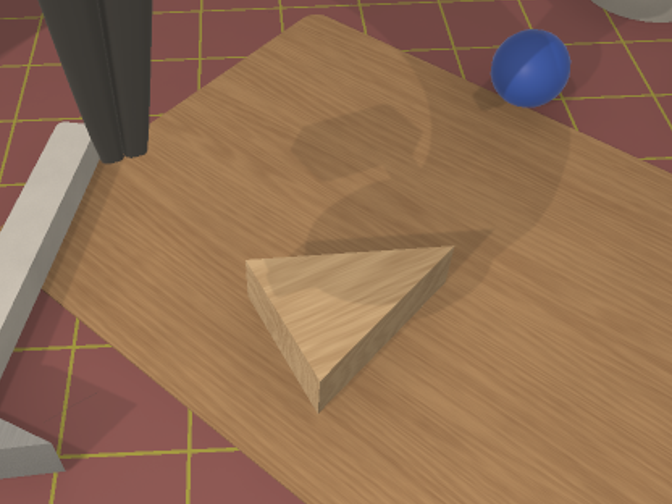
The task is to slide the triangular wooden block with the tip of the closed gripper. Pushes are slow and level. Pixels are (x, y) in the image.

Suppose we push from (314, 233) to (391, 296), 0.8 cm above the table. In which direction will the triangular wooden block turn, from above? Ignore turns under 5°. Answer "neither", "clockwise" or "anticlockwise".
clockwise
